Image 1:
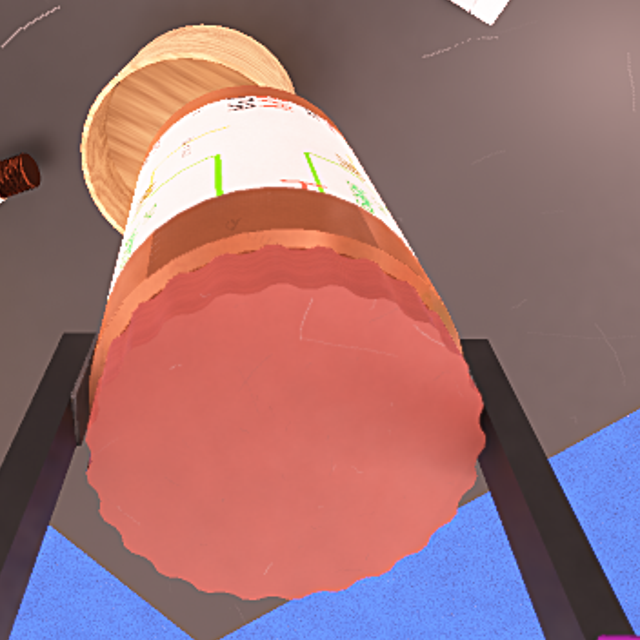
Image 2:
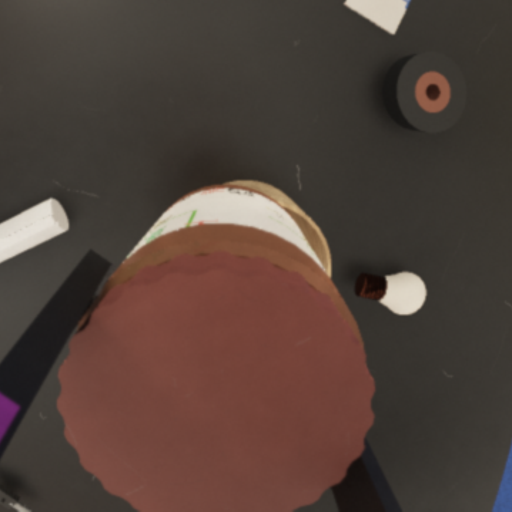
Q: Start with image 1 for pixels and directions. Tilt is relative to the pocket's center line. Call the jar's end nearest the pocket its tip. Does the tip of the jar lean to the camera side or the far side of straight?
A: It leans to the far side, by 2°.
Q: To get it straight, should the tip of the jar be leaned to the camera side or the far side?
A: Lean it 2° to the camera side.
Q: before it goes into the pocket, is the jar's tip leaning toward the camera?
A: no
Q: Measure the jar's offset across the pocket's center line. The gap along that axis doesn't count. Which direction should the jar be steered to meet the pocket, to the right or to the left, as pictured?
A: It should be steered to the left.
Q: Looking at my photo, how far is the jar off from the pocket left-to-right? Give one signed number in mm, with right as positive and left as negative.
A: +18.5 mm
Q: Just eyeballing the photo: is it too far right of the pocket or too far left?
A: It's too far right.
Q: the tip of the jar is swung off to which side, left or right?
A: left
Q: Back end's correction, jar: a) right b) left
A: b
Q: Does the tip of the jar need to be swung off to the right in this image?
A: Yes.
